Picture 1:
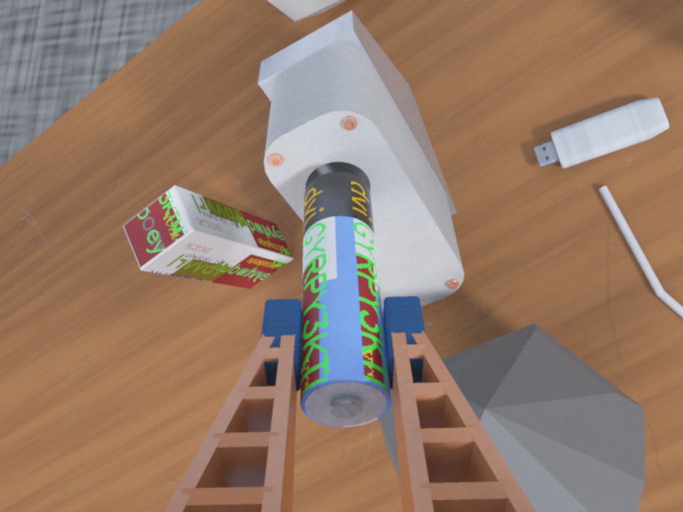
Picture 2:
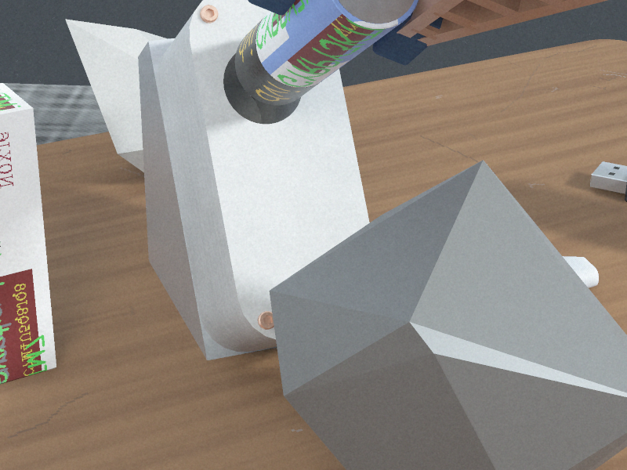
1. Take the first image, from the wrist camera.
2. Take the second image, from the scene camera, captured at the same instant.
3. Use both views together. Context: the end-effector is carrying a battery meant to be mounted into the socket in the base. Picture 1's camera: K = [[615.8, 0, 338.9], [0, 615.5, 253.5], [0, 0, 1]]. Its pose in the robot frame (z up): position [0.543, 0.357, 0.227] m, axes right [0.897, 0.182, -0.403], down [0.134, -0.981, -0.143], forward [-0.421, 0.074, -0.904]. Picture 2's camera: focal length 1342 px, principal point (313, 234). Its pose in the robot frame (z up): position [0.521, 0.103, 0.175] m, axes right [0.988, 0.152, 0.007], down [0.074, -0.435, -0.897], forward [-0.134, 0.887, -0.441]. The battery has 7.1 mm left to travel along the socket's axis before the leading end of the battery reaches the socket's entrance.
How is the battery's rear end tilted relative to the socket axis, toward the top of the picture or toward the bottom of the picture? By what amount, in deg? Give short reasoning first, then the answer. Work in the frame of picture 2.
Tip at (274, 65)
30 mm back along its center line: (314, 30)
If it were straight, that would be at (314, 26)
The difference has a component of 3.8 px toward the bottom of the picture
At about 4.76 px/mm, that's 3.8 / 4.76 = 0.8 mm
Its rear end leans asin(0.8 / 30) = 2° that way, so its tip points toward the top of the picture
Answer: Down, 2°
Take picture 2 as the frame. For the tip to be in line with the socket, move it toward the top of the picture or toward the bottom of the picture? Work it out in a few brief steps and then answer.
Tip at (274, 65), socket at (263, 84)
Gap along the axis ≈ 7.1 mm
Pushed straight in, it lands at (265, 73)
Its miss has a component of 10.4 px toward the top of the picture
Scale that way ≈ 4.24 px/mm
Offset = 10.4 / 4.24 = 2.5 mm
Answer: Down
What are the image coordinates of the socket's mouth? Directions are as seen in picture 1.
(338, 188)
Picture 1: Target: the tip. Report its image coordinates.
(337, 197)
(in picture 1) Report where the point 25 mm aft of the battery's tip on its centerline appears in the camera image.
(340, 262)
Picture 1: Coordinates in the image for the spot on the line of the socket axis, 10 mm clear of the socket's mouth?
(338, 210)
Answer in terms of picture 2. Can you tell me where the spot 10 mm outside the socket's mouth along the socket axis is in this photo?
(275, 72)
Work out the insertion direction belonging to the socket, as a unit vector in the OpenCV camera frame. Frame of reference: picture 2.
[-0.30, 0.15, 0.94]
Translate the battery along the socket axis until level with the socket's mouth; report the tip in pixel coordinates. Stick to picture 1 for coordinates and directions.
(337, 181)
